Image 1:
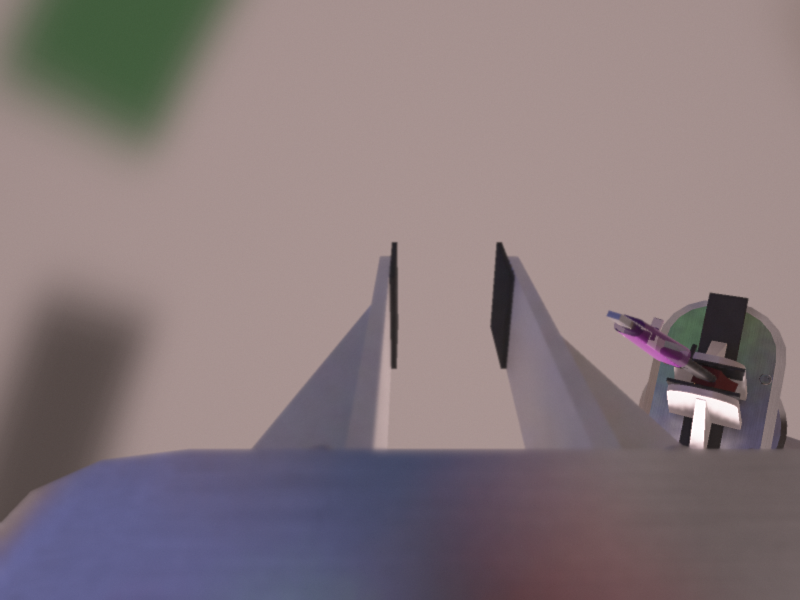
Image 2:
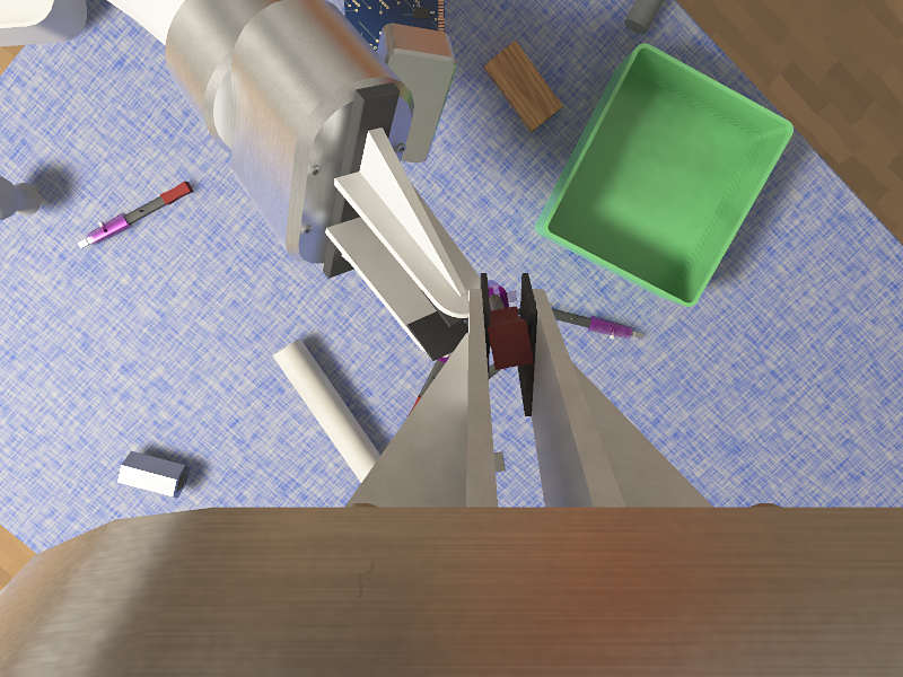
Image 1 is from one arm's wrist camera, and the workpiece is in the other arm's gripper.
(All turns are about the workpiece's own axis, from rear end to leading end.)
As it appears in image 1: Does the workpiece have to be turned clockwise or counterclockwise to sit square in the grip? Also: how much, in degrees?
11° counterclockwise
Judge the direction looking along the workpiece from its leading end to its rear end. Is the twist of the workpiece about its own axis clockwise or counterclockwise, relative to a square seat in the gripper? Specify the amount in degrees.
11° clockwise
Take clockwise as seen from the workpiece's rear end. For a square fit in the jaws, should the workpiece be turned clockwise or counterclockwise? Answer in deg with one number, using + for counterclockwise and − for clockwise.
-11
